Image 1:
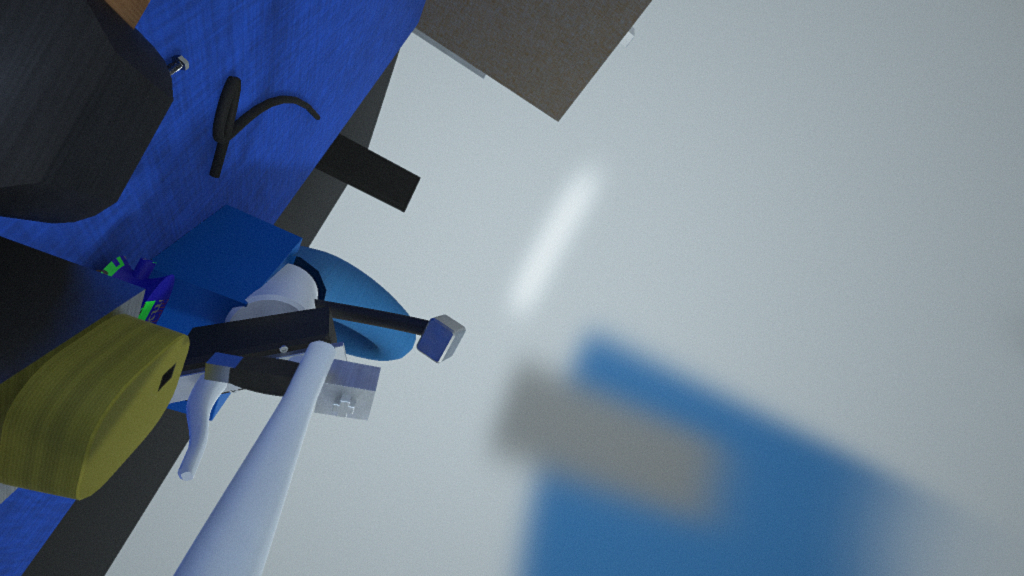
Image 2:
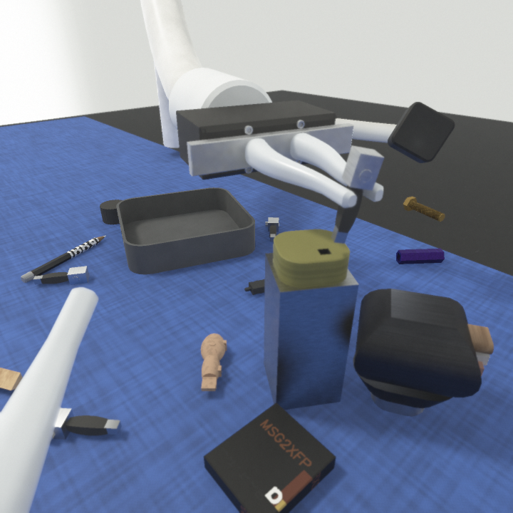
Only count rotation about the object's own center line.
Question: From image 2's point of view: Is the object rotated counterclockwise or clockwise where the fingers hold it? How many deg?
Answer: 20.5 degrees clockwise

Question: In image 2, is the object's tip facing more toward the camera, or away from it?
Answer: away

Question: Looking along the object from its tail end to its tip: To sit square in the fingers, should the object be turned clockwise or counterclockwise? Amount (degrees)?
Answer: 20.5 degrees counterclockwise

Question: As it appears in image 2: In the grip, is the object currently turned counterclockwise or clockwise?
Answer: clockwise

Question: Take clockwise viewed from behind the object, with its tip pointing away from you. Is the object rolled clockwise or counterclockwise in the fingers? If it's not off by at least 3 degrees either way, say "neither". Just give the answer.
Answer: clockwise
